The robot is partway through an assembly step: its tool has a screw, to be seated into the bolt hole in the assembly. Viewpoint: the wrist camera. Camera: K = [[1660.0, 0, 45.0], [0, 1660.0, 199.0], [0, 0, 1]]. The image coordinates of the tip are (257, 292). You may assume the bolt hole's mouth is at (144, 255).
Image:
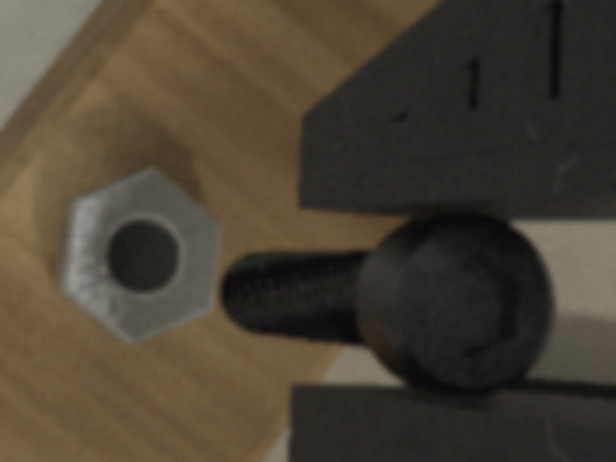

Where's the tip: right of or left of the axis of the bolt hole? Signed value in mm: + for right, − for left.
0.4
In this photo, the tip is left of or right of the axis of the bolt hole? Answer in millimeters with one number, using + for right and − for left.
0.4
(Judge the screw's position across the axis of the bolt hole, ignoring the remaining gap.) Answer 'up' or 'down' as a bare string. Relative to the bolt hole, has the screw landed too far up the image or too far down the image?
down
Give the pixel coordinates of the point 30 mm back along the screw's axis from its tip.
(469, 304)
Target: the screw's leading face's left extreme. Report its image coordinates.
(217, 293)
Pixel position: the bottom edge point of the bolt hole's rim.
(144, 294)
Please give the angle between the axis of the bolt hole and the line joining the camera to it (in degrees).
13°
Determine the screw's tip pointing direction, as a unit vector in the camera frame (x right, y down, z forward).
[-0.17, 0.04, 0.98]
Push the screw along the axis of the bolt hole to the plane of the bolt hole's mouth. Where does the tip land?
(149, 288)
